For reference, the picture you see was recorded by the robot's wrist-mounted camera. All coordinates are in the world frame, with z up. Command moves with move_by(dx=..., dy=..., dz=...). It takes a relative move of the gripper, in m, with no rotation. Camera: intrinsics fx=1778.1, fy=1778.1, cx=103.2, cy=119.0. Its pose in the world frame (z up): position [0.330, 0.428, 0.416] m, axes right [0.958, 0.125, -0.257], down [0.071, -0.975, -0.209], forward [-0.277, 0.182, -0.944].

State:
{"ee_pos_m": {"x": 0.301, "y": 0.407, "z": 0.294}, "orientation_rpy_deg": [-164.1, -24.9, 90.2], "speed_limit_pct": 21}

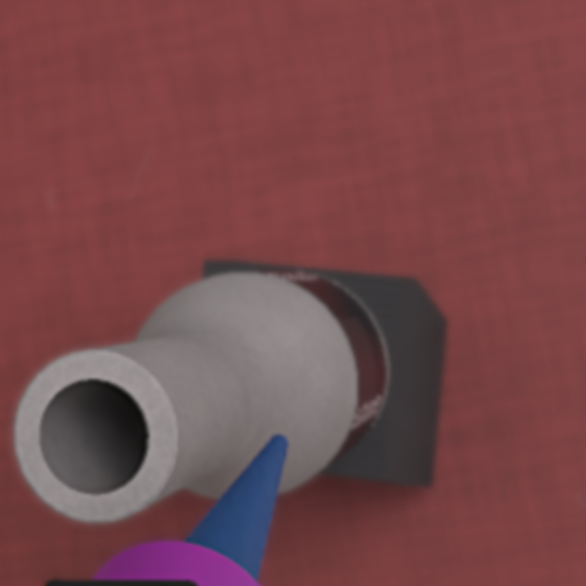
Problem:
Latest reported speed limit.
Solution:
21%
